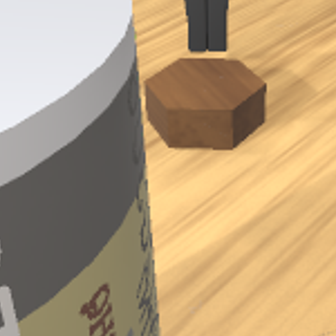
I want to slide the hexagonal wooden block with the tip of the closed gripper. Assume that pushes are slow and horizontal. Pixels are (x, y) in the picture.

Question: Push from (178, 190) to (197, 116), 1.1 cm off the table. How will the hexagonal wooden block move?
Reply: It slides along with almost no turn.
